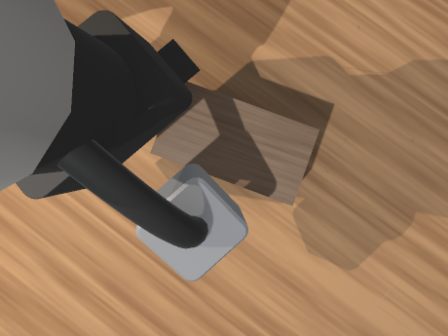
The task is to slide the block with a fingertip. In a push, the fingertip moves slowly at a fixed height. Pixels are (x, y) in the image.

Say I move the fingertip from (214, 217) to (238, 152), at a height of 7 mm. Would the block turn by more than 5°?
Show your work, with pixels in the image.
In the image, it goes mostly up.
The center of mass is at (239, 141).
The push's line passes through the center of mass.
Pushing up, through the center of mass, slides it with almost no turn.
Answer: No.
